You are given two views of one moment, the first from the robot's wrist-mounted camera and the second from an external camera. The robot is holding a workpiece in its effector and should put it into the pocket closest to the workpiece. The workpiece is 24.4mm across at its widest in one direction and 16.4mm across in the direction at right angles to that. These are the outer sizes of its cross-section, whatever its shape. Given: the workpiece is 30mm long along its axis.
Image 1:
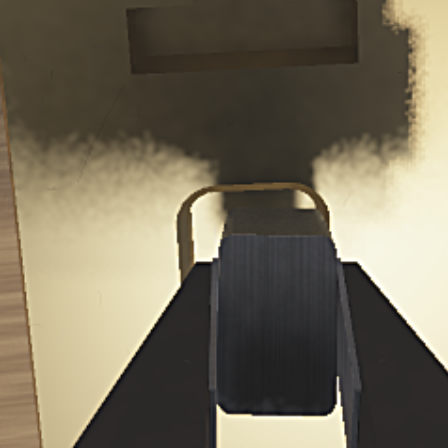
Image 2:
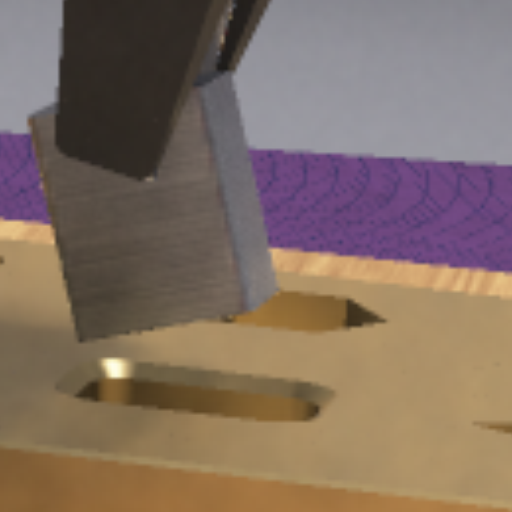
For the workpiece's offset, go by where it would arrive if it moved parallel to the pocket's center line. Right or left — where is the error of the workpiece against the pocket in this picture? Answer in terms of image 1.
Right
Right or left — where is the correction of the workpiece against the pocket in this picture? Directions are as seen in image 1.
Left
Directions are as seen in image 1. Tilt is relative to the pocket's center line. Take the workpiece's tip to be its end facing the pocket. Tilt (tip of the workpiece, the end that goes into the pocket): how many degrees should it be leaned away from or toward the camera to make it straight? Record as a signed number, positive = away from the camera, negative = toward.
-17°
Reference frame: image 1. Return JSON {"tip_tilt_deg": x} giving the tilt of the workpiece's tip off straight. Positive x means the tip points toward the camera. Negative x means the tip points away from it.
{"tip_tilt_deg": -17}
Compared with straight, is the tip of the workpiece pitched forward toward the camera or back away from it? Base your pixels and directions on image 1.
The tip is pitched back away from the camera.
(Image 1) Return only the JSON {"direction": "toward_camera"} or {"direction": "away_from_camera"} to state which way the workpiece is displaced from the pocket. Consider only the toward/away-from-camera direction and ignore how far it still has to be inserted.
{"direction": "toward_camera"}
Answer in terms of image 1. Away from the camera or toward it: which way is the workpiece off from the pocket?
toward
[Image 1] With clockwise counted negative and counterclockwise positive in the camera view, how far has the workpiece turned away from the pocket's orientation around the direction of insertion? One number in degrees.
-3°
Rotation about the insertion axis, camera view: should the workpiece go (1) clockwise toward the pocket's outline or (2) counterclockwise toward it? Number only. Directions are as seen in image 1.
2
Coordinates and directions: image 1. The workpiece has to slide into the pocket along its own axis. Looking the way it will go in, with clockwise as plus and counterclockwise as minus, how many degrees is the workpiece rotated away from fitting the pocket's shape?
+3°
